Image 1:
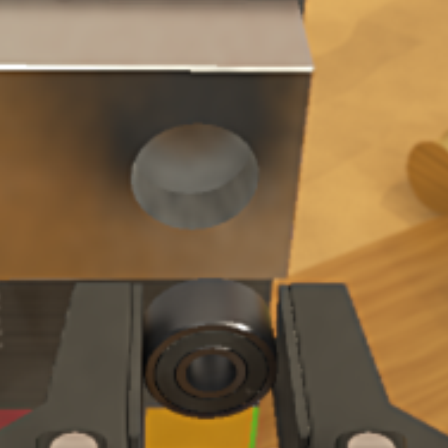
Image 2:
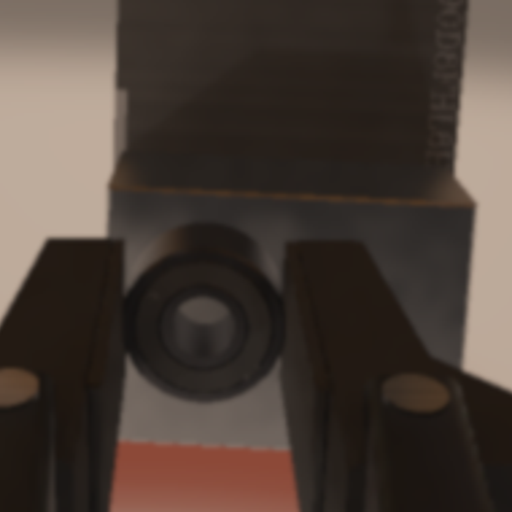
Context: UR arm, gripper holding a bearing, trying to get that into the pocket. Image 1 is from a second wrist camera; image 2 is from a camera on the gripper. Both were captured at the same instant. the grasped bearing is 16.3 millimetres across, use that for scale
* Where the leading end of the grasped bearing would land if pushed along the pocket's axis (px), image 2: (208, 242)
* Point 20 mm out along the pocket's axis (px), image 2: (210, 406)
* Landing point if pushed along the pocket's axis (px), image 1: (199, 244)
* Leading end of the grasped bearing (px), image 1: (206, 328)
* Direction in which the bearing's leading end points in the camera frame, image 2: [0.04, -0.15, 0.99]
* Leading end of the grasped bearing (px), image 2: (205, 295)
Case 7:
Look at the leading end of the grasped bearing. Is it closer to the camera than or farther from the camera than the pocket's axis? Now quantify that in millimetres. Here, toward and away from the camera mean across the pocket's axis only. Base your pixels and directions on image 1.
10.8 mm farther
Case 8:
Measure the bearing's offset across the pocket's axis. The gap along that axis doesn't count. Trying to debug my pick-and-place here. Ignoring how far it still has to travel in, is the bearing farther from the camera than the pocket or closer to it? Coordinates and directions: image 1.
Farther
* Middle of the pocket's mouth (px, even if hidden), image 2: (212, 326)
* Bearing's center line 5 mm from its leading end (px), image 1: (209, 355)
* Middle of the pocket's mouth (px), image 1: (195, 178)
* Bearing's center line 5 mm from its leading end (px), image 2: (203, 315)
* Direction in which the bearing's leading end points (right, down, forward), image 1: [-0.03, -0.66, 0.75]
